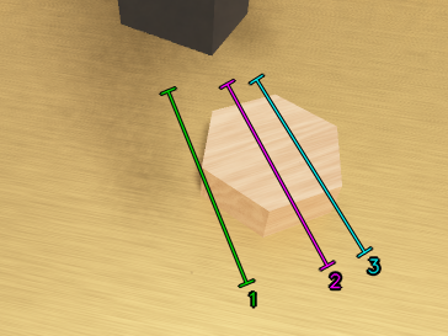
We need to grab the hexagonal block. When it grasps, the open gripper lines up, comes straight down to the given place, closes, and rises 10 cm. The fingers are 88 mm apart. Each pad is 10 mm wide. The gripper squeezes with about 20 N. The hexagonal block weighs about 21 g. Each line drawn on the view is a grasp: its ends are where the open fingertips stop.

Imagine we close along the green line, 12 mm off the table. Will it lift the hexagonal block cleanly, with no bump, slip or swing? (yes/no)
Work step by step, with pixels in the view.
Open fingertips: (168, 91) and (246, 283)
Way in: clear.
The fingers overlap it by 5 mm from their tips.
They meet a corner or a slope.
That's too steep for friction to hold.
Answer: no
